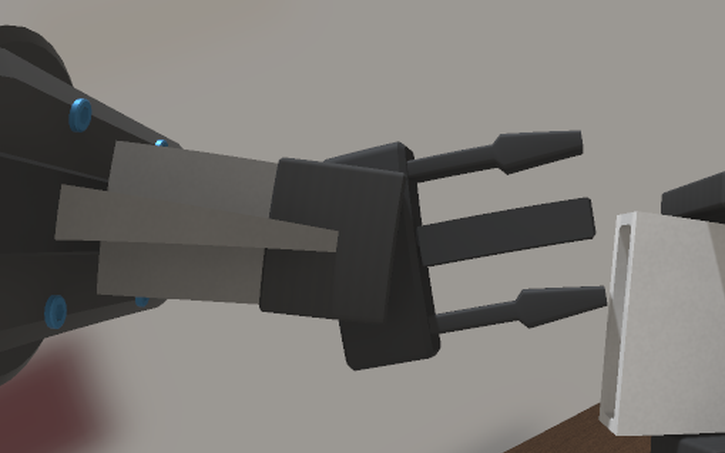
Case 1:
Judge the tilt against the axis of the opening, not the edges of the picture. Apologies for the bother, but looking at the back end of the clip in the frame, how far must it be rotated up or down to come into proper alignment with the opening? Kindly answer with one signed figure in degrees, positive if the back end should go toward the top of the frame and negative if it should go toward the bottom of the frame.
+14°

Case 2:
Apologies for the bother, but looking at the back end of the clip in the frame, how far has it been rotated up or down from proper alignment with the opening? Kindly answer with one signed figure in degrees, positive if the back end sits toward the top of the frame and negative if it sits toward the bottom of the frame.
-14°

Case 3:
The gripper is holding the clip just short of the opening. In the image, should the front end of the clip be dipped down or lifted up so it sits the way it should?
down

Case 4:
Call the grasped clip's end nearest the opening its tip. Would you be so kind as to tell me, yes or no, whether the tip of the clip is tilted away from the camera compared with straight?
No

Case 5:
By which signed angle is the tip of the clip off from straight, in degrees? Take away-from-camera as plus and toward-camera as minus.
-14°

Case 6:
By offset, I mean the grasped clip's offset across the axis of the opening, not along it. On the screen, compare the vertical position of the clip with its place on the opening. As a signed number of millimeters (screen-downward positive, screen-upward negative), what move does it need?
+16.9 mm

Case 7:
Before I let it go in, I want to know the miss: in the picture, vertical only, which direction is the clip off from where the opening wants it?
Up

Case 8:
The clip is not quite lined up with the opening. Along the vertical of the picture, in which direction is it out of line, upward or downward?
Upward
